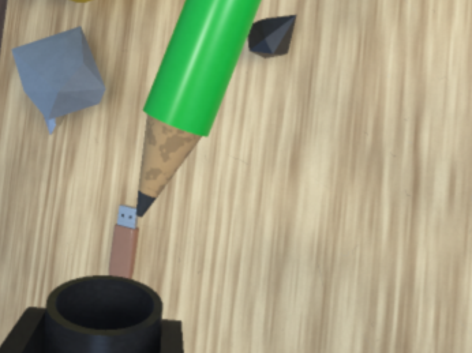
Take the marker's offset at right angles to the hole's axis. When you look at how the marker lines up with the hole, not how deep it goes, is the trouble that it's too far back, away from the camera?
Yes

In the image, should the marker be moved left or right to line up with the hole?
Left

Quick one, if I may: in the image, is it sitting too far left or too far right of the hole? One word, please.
right

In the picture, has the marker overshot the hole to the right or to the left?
It has overshot to the right.

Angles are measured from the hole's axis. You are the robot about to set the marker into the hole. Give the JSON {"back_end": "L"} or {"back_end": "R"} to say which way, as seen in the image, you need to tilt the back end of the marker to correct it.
{"back_end": "L"}

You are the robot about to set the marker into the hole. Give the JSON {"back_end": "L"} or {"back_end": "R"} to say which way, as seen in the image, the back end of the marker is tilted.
{"back_end": "R"}

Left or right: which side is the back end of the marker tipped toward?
Right
